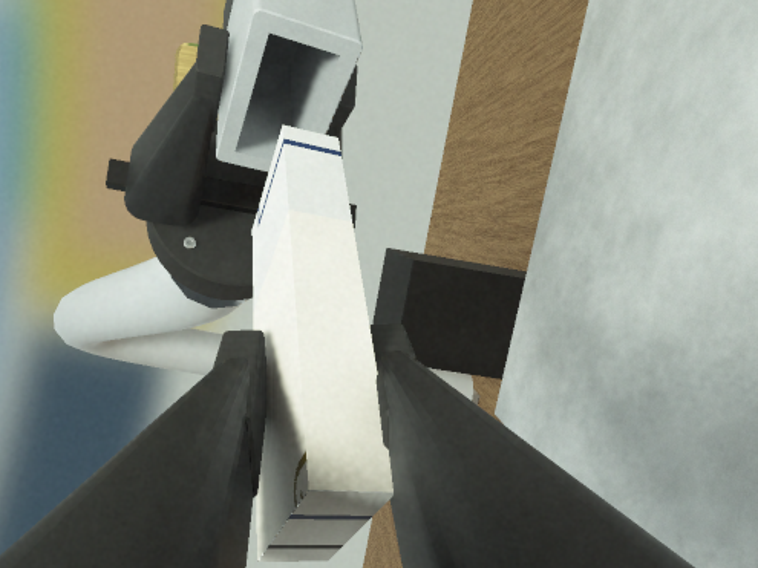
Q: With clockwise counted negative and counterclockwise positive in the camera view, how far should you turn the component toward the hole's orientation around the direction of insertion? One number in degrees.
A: -2°

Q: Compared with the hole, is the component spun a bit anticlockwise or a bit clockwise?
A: anticlockwise

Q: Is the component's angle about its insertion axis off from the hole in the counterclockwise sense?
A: Yes.

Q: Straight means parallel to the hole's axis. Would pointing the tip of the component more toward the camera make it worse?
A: No

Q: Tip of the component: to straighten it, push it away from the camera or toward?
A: Toward

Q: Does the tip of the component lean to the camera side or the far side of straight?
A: It leans to the far side, by 4°.

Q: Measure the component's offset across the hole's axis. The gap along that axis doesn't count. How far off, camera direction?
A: 1.7 mm too far from the camera.

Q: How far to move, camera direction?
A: 1.7 mm toward the camera.

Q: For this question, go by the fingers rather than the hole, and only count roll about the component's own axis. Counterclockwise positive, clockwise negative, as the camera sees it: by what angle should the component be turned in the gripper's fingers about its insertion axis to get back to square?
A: 18°

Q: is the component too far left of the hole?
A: no

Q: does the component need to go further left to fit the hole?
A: yes
